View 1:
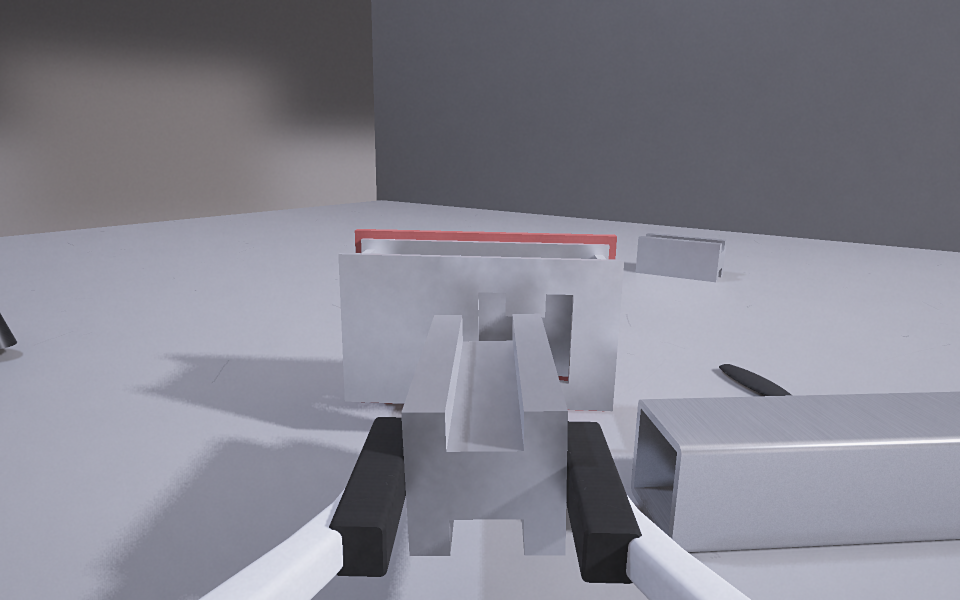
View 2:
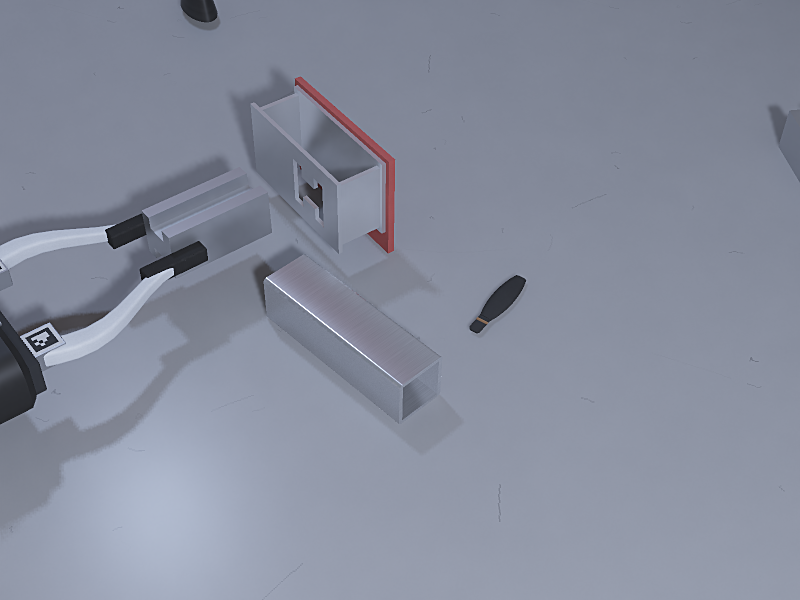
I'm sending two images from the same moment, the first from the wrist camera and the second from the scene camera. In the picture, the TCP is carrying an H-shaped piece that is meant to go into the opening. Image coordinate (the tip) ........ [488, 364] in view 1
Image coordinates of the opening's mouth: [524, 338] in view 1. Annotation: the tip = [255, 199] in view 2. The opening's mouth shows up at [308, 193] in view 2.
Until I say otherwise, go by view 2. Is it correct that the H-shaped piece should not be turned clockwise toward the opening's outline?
No
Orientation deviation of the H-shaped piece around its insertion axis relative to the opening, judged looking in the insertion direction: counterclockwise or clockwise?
counterclockwise
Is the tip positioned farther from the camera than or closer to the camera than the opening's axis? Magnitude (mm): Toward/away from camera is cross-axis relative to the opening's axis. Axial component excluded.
6.6 mm farther
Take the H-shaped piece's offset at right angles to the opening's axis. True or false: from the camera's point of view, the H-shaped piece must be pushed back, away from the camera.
False
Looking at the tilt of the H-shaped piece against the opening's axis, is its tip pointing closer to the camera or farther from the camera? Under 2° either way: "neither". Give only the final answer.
neither
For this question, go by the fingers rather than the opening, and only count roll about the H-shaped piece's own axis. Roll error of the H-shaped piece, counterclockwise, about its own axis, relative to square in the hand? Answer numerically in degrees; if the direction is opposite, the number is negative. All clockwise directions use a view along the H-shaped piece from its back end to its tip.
2
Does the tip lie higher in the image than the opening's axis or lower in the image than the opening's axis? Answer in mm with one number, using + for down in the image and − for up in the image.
-8.3
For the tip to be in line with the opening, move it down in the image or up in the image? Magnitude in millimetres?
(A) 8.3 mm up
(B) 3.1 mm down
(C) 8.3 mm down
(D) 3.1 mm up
C
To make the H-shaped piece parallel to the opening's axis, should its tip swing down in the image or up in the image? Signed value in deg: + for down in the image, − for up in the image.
1
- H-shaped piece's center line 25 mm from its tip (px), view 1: [487, 401]
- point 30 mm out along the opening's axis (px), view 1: [526, 373]
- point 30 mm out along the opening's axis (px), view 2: [262, 213]
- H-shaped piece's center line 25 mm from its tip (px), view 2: [217, 217]
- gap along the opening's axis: 27.8 mm
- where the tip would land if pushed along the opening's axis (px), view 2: [298, 181]
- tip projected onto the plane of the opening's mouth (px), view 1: [491, 333]
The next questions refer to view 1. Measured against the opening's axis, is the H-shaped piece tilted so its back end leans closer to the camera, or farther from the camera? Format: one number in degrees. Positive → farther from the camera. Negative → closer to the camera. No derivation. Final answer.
0
